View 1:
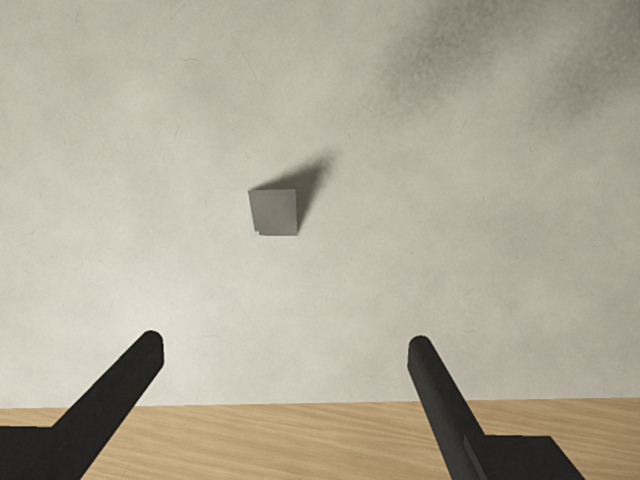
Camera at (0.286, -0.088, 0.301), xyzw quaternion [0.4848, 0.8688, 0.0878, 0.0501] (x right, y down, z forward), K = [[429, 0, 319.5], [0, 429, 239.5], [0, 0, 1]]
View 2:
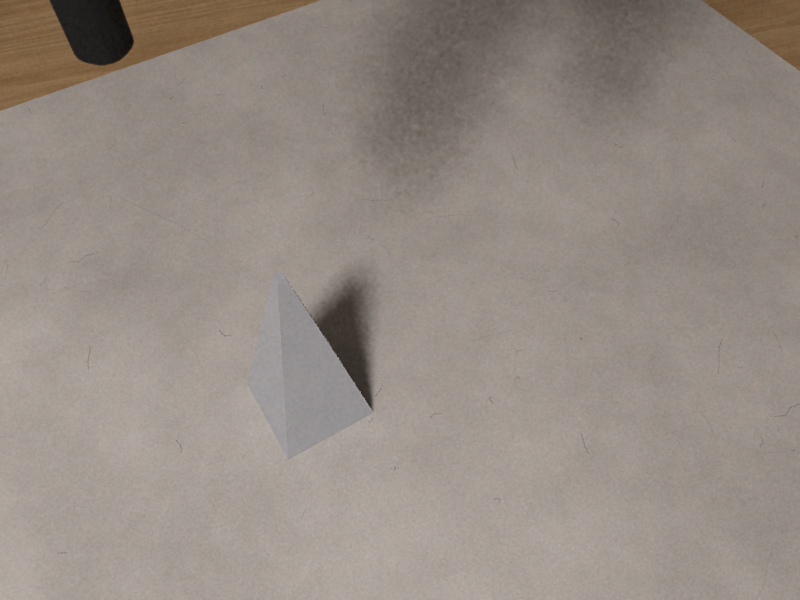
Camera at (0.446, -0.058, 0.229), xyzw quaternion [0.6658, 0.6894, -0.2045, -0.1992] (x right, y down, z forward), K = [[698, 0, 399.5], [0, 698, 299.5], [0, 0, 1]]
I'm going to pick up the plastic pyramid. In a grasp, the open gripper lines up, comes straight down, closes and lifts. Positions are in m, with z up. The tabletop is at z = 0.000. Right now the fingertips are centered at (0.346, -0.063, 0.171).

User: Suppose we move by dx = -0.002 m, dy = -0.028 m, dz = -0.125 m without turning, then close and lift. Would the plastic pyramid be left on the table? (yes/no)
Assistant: no
